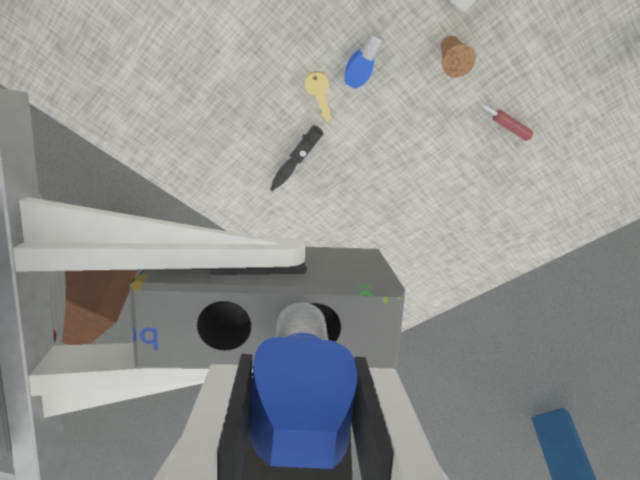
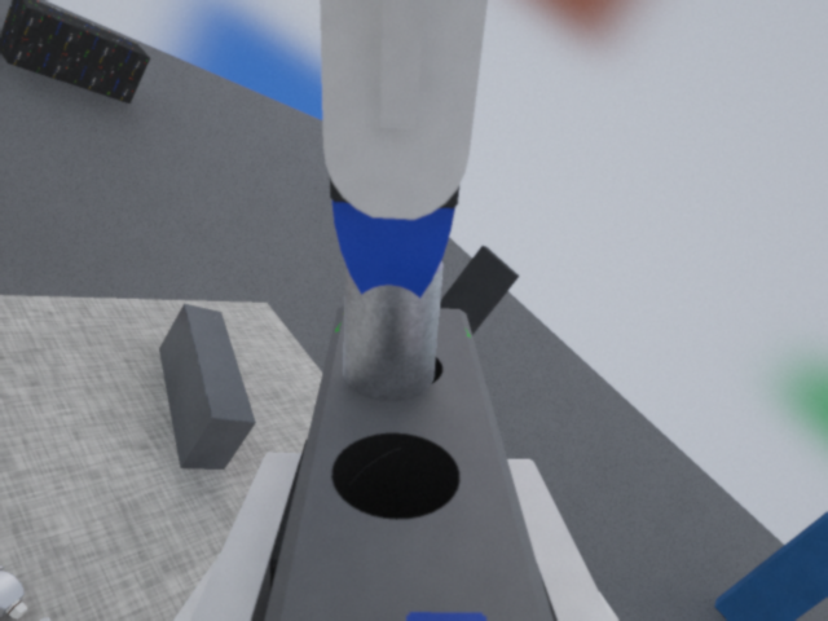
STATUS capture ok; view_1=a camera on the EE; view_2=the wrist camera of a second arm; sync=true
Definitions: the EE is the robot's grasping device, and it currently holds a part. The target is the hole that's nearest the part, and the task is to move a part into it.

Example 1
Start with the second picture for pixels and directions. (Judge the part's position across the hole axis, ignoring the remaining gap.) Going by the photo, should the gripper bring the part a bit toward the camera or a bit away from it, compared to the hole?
A bit away from the camera, 3.5 mm.
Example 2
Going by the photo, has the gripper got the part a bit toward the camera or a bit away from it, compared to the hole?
A bit toward the camera, 3.5 mm.
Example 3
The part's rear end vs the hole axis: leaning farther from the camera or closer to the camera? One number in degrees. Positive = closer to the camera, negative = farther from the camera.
0
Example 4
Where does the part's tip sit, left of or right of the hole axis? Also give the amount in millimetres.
Left, 0.9 mm
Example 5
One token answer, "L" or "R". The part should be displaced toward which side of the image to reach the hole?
R
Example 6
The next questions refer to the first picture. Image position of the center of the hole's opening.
(314, 327)
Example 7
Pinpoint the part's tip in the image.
(301, 324)
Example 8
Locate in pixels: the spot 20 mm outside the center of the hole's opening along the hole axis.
(318, 371)
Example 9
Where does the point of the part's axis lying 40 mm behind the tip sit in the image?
(303, 432)
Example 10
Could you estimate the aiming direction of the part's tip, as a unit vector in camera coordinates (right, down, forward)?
[-0.06, -0.23, 0.97]
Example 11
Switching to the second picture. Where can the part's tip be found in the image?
(388, 377)
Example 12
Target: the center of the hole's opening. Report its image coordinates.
(395, 365)
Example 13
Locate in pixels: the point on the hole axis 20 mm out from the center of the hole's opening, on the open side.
(403, 231)
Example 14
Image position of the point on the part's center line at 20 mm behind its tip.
(395, 237)
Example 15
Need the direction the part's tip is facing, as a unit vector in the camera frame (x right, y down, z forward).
[-0.06, 0.92, 0.38]
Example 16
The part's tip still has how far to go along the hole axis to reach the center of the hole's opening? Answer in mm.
0.2 mm
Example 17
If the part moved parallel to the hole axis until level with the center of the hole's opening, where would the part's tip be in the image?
(388, 378)
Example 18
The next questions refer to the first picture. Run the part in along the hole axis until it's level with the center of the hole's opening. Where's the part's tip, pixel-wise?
(301, 324)
